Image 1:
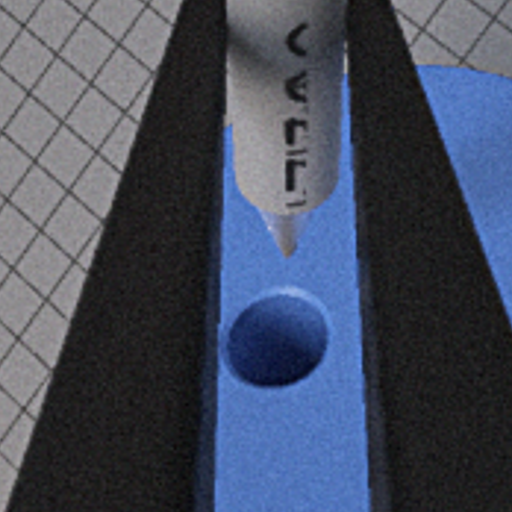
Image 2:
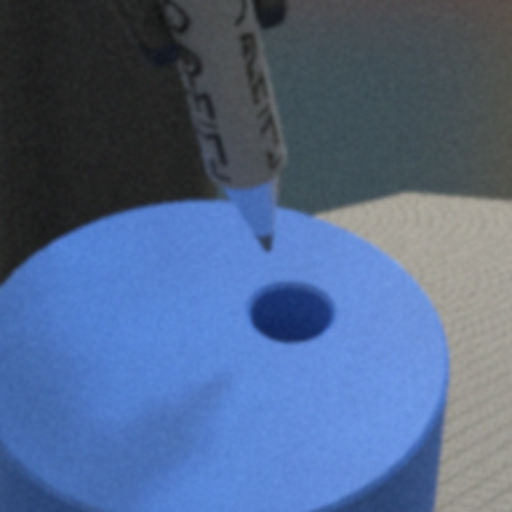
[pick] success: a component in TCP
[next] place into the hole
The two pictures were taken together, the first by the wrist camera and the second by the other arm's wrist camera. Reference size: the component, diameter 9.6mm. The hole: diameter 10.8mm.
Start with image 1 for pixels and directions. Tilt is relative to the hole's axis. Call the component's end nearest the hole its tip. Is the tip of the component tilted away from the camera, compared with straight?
Yes
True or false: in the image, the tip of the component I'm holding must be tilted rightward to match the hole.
True
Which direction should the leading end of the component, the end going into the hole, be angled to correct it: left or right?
right
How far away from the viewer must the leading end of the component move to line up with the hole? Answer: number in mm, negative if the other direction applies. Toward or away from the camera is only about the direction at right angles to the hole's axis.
-0.3
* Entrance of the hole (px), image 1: (276, 337)
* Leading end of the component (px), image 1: (287, 254)
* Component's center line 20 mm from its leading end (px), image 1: (287, 136)
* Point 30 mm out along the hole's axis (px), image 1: (208, 176)
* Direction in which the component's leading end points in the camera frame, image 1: [-0.01, 0.63, 0.78]
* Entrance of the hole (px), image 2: (290, 311)
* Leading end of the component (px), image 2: (268, 249)
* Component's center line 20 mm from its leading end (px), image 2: (238, 128)
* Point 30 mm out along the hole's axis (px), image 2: (295, 127)
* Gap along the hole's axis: 13.1 mm
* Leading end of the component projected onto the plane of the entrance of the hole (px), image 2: (267, 326)
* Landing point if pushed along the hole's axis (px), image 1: (312, 319)
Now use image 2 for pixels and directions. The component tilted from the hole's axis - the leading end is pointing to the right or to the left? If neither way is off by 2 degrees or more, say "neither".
Right
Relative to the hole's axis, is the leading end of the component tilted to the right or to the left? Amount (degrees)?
Right, 11 degrees
